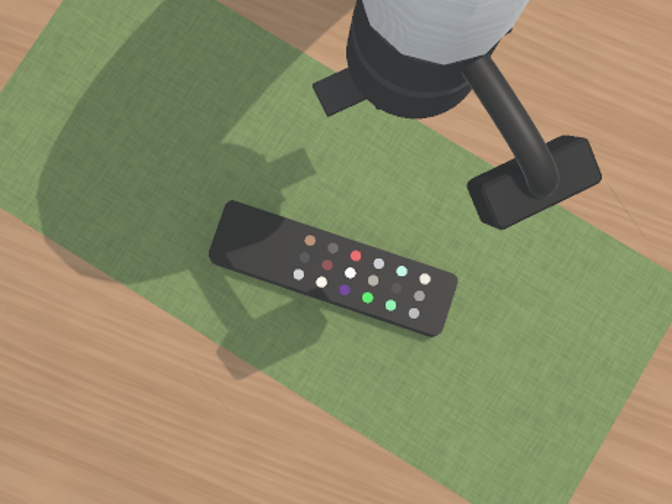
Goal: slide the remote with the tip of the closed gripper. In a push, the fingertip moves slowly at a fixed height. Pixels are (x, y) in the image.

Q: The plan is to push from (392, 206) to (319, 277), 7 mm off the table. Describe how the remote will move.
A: It slides along with almost no turn.
